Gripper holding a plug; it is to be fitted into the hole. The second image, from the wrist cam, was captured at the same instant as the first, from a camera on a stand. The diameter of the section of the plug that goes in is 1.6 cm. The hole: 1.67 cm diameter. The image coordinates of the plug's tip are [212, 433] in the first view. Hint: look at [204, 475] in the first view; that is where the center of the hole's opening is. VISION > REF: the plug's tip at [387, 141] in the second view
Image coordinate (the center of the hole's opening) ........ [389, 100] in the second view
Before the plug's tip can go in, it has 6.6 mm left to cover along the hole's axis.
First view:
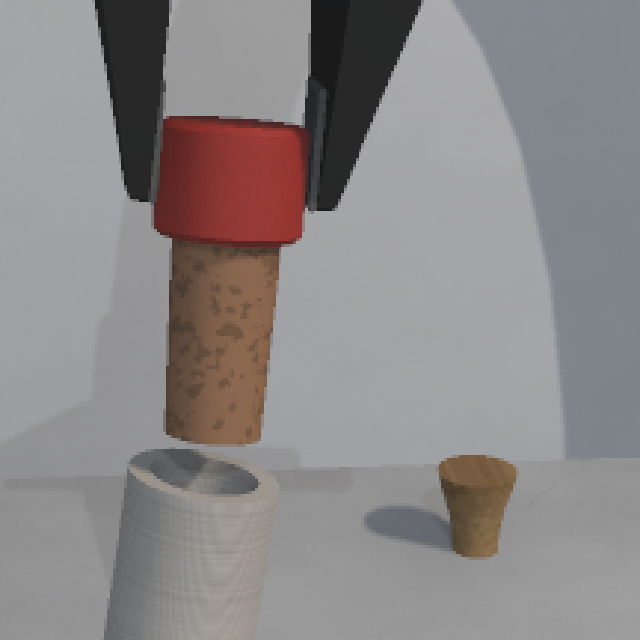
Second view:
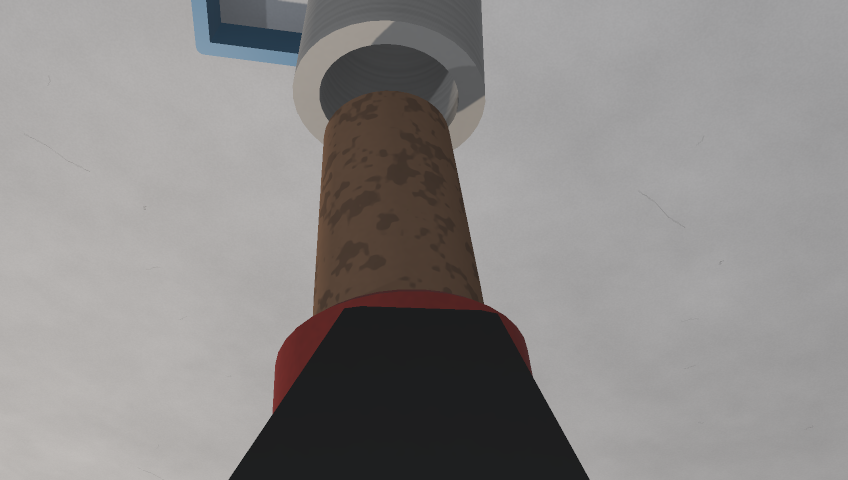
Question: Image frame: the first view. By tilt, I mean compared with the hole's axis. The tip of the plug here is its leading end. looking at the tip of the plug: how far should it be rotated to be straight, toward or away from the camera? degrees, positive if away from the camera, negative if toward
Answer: +5°
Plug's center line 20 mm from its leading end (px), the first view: [221, 302]
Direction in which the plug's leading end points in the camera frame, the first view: [-0.07, 0.99, 0.11]
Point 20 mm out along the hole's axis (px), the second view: [380, 230]
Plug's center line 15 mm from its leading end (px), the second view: [393, 238]
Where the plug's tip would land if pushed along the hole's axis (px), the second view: [389, 102]
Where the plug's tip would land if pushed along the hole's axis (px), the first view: [205, 475]

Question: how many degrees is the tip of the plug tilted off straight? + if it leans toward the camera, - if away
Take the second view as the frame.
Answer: -4°

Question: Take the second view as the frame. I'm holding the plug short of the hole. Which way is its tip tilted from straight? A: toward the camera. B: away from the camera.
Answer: B

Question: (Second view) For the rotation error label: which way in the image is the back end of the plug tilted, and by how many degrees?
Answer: Right, 5°
